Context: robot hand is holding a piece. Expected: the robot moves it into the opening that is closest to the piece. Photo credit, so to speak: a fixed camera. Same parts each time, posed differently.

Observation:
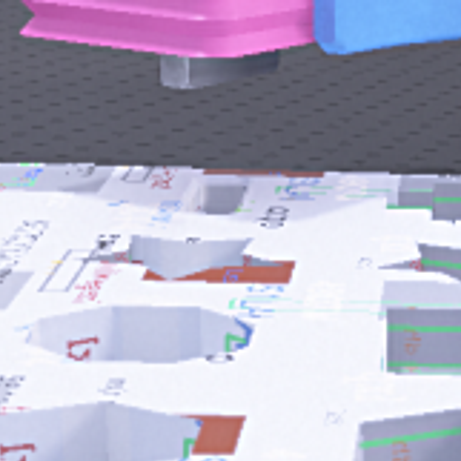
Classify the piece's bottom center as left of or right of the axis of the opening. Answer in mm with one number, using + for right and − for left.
1.2
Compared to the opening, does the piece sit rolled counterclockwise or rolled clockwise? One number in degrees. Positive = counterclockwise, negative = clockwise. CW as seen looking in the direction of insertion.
-30
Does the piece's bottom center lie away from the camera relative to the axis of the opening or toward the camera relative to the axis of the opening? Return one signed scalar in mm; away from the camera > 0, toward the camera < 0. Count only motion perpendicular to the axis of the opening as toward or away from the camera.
10.8
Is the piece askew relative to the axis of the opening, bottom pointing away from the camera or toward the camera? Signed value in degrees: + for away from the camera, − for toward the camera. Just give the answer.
0
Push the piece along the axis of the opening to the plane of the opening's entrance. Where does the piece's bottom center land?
(223, 180)

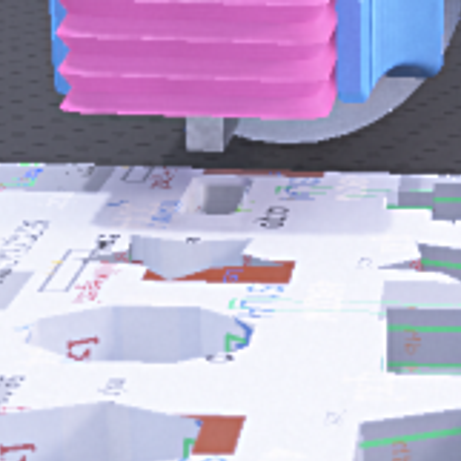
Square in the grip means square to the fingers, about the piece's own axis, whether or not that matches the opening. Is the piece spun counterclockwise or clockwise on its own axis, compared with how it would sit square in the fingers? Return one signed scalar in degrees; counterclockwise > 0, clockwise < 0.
0
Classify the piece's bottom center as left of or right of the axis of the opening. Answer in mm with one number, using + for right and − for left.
0.0
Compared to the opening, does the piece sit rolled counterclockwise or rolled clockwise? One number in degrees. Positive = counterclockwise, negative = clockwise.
0
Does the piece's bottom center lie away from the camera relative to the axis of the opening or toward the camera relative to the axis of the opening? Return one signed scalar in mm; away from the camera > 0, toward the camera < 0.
0.0
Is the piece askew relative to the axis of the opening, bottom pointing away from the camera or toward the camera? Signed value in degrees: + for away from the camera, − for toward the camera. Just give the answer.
0
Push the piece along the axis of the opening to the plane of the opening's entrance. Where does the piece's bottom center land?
(215, 194)

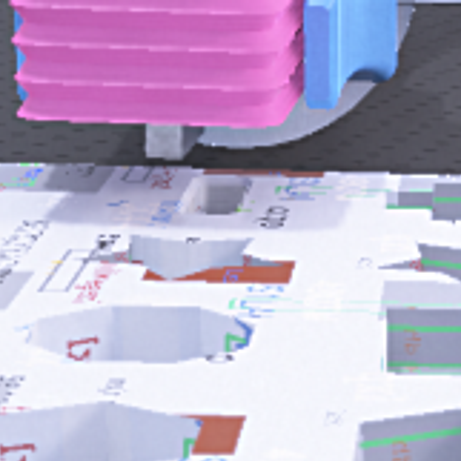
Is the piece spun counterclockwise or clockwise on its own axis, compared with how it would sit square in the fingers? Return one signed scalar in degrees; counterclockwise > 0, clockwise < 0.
-4
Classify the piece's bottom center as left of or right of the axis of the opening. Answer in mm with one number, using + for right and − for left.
-5.3
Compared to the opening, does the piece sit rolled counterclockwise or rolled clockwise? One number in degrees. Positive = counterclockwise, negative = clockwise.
-2
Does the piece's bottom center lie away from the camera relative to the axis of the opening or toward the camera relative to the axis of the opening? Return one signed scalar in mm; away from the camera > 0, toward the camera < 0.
2.7
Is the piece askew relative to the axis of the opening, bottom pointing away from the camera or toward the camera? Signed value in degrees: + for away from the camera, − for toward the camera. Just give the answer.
0
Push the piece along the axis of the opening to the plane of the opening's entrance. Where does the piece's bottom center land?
(178, 190)
